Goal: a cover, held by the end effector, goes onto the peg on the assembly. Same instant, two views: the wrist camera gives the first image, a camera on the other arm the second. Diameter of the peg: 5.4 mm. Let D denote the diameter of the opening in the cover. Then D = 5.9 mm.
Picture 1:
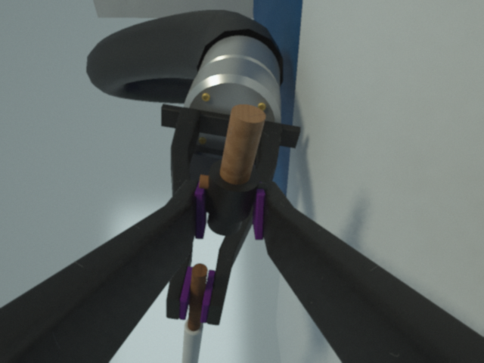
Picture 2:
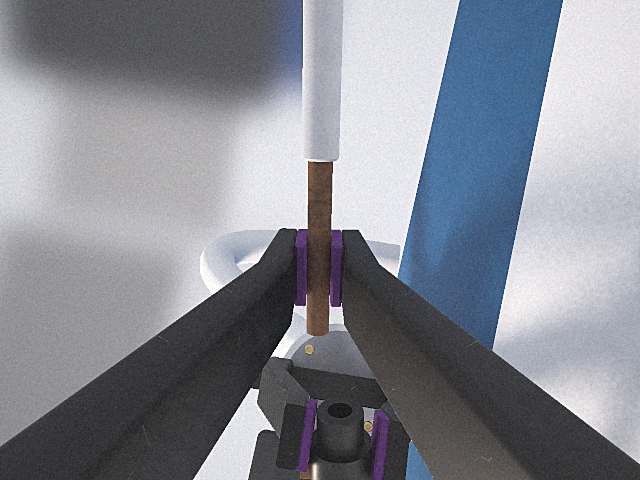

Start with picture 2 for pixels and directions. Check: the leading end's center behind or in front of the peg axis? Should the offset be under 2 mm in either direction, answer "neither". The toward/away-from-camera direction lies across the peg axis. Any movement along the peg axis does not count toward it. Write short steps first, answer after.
Picture 2: leading end at (339, 410), peg at (317, 330)
Picture 1: leading end at (223, 223), peg at (199, 269)
Let g be the gap along the axis, d the offset away from picture 2's camera, and s the offset to the right in picture 2
s ≈ 5.8 mm
In picture 2 it looks 18.2 mm out along the axis: 0.89 g - 0.45 d + 0.01 s = 18.2
In picture 1 it looks 15.5 mm out along the axis: 0.55 g - 0.83 d - 0.04 s = 15.5
Solving: g = 16.2 mm, d = -8.2 mm
=> in front
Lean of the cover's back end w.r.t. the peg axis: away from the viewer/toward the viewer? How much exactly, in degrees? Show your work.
Leading end at (339, 410)
10 mm back along its center line: (340, 446)
If it were straight, that would be at (338, 446)
The difference has a component of 0.6 px toward the viewer
At about 2.92 px/mm, that's 0.6 / 2.92 = 0.2 mm
Its back end leans asin(0.2 / 10) = 1° that way, so its leading end points away from the viewer
=> 1 deg toward
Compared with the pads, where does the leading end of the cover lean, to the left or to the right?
left
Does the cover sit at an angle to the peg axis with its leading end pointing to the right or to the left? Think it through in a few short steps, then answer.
Leading end at (339, 410)
10 mm back along its center line: (340, 446)
If it were straight, that would be at (338, 446)
The difference has a component of 1.7 px to the right
At about 4.16 px/mm, that's 1.7 / 4.16 = 0.4 mm
Its back end leans asin(0.4 / 10) = 2° that way, so its leading end points to the left
=> left
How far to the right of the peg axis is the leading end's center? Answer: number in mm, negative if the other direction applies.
5.8
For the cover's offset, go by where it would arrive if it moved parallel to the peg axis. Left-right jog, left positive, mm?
5.8 mm
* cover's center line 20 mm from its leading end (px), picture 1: (234, 178)
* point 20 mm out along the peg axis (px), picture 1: (203, 232)
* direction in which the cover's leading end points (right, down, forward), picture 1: [-0.18, 0.74, 0.65]
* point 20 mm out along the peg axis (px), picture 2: (316, 402)
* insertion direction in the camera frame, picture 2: [0.02, -0.96, -0.27]
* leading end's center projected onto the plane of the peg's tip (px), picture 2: (342, 348)
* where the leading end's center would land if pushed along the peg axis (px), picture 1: (219, 252)
